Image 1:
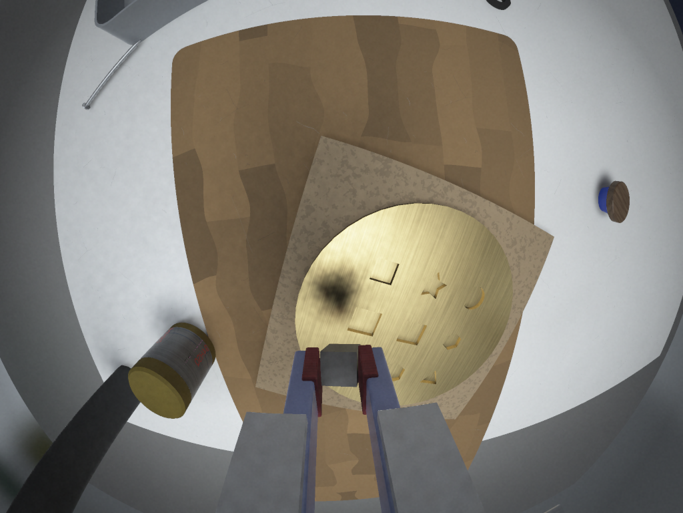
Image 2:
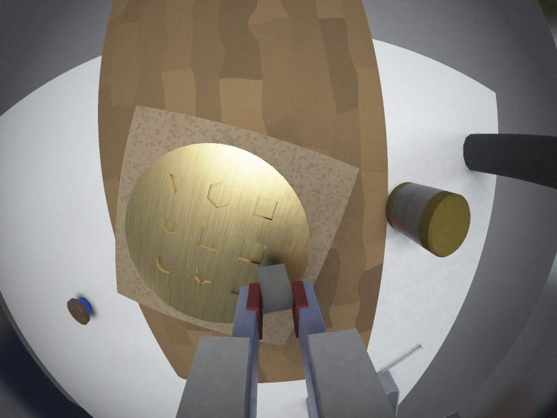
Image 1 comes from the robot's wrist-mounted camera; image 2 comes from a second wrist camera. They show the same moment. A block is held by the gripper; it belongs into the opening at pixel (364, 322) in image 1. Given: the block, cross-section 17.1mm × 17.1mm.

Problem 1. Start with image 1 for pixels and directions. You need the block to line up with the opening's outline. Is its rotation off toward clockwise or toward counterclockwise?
It's off toward counterclockwise.
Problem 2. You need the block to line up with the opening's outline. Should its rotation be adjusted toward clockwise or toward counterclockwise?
It should be adjusted toward clockwise.
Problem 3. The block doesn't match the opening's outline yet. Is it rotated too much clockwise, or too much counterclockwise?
It's rotated too much counterclockwise.
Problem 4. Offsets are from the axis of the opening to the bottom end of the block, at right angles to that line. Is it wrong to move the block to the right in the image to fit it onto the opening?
No
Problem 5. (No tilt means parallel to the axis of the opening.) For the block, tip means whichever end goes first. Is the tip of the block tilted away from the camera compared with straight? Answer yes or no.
yes
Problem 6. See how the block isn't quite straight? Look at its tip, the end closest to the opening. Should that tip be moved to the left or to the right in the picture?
Left
